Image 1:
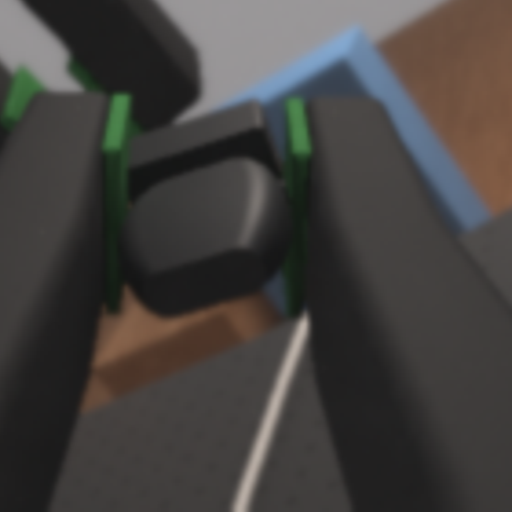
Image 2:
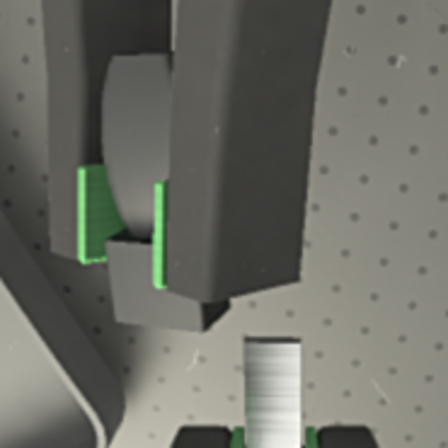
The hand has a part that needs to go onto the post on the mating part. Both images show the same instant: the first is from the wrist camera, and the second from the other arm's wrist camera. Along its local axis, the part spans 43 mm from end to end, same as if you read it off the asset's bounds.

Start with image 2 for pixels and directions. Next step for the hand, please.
Swing the part's rear end 3° right, pivoting on its leading end. Roll it 18° counterclockwise, as seen from its rear end. Move the part 15.8 mm right and 6.7 mm towards the camera. Then guide it straight on.
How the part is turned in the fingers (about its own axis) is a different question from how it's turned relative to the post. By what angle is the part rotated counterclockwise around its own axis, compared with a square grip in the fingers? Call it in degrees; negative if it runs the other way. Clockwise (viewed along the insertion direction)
21
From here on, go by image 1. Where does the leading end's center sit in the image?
x=206, y=155
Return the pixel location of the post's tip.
x=80, y=195
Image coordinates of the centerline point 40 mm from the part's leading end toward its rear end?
x=204, y=272
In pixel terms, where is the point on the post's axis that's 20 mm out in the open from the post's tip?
x=53, y=254
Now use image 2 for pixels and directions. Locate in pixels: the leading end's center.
x=173, y=315
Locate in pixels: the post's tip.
x=272, y=340
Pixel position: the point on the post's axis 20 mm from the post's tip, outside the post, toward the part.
x=270, y=220
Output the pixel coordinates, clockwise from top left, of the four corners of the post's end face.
x=244, y=336, x=301, y=337, x=300, y=344, x=243, y=342
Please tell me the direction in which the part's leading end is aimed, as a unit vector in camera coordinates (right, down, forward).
[0.07, 0.99, 0.15]
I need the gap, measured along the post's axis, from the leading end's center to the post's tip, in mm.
1.8 mm
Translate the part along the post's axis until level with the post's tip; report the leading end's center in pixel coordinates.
x=173, y=325
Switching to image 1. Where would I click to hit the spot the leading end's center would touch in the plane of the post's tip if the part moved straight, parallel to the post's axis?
x=207, y=151
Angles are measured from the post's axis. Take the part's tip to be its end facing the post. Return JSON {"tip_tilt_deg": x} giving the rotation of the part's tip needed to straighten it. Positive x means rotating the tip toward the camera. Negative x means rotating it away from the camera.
{"tip_tilt_deg": 3}
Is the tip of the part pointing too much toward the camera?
No
